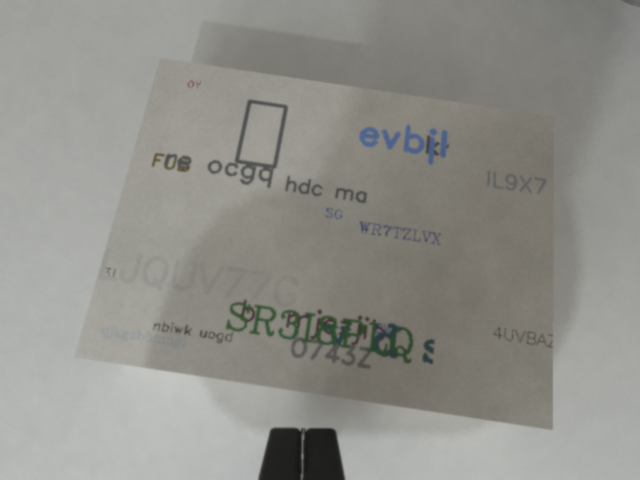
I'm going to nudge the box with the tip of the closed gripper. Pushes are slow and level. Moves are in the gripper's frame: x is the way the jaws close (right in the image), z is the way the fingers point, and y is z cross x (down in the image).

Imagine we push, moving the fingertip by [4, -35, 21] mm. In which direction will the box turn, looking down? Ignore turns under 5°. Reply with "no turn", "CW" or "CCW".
no turn

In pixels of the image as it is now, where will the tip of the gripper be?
[317, 322]

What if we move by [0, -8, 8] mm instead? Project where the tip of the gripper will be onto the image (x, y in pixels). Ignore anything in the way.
[303, 414]
